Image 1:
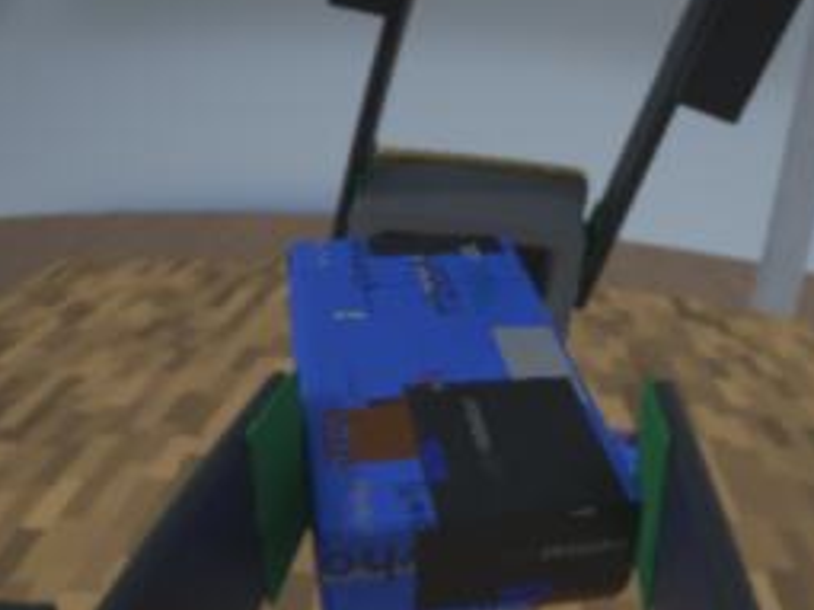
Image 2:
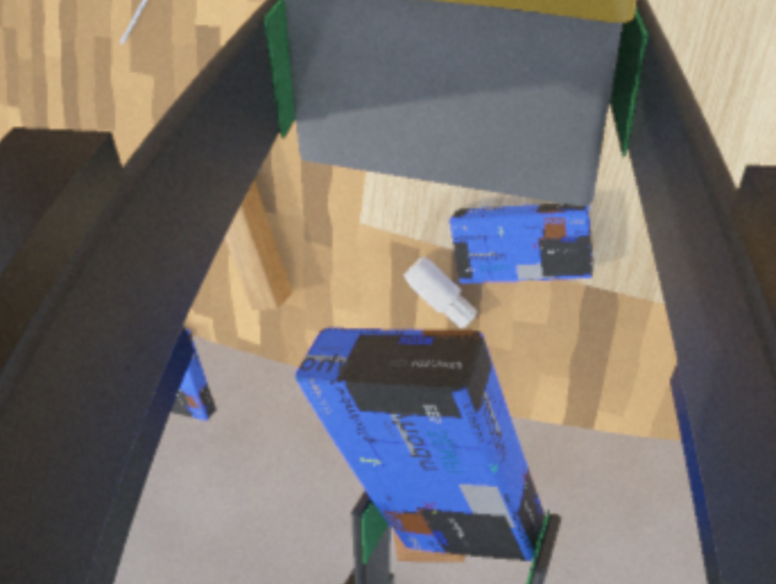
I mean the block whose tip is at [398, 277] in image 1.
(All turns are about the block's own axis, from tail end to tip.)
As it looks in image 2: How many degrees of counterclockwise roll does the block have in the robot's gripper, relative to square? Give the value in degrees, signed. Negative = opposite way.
5
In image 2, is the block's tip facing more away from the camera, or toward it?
Toward
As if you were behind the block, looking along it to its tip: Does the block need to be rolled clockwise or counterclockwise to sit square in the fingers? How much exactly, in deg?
5° counterclockwise
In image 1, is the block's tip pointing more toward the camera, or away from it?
Away
